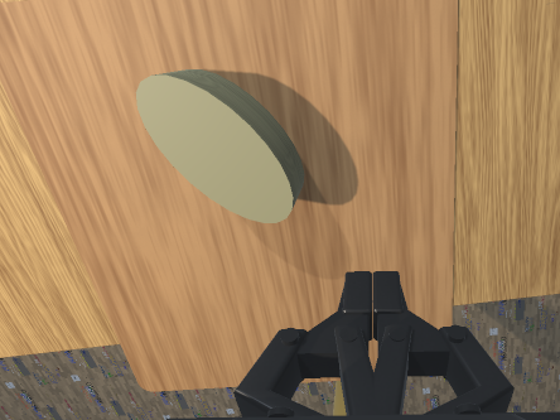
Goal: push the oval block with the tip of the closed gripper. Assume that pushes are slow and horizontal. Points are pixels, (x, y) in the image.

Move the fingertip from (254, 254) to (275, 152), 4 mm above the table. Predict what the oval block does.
It slides, and turns counterclockwise by about 30° (seen from above).
